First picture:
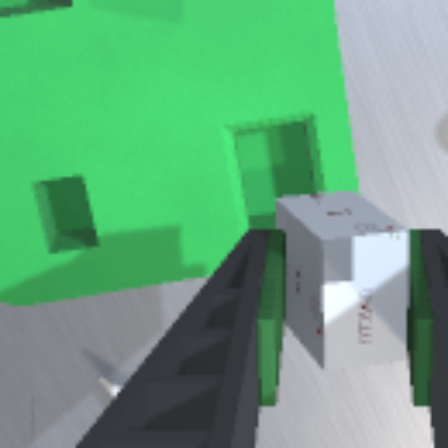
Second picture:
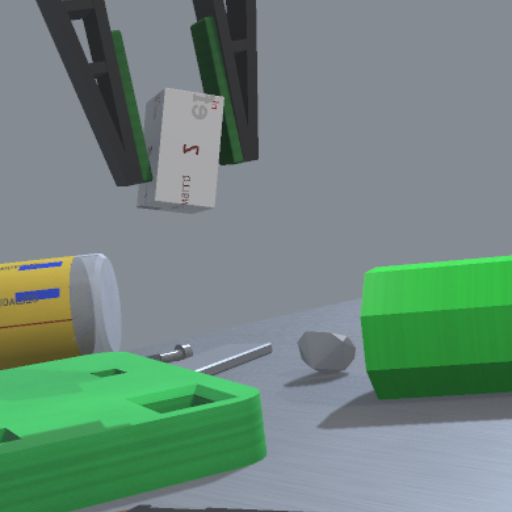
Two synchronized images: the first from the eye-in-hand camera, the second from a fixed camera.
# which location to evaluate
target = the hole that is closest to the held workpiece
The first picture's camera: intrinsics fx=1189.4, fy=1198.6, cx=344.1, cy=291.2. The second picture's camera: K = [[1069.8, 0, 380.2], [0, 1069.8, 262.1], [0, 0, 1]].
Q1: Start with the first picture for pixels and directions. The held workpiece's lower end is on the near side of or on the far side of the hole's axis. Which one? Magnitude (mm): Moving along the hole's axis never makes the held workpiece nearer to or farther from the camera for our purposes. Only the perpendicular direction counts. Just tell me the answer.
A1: 0.3 mm to the near side

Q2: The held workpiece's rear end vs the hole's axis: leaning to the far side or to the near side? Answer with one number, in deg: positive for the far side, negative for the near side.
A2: -1

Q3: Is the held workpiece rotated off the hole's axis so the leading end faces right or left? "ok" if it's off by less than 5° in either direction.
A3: Left

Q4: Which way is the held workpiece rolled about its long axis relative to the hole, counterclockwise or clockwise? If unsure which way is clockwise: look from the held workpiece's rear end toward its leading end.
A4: Clockwise

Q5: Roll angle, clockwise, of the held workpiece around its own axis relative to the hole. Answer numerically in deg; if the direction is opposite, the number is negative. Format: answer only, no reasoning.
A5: +8

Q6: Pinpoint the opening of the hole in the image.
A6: (277,180)

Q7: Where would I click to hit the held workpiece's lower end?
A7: (315,253)

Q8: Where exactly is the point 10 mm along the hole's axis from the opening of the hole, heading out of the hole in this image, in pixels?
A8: (280,196)

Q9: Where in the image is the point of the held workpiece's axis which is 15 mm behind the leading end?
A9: (343,280)

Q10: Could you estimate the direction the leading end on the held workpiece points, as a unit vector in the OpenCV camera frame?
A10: [-0.32, -0.31, 0.89]

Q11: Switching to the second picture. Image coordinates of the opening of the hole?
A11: (180,397)

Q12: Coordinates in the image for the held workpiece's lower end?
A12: (174,208)

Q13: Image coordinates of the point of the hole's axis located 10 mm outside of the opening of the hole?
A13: (175,356)

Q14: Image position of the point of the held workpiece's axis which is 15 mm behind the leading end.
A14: (180,144)

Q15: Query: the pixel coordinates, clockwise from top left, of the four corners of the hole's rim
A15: (134,398), (192,386), (228,397), (166,410)

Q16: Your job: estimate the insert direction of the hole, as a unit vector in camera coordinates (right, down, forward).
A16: [0.11, 0.99, 0.08]

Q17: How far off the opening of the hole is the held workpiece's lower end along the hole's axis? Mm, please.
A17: 44.4 mm

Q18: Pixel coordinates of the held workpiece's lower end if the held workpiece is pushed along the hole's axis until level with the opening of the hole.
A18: (197,393)

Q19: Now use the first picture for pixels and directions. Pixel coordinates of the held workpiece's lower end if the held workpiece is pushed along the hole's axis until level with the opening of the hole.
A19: (298,175)

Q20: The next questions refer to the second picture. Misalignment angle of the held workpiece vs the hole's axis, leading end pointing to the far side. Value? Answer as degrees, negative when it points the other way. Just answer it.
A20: -6

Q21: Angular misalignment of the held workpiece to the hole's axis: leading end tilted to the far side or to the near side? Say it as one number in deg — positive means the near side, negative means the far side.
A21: +6
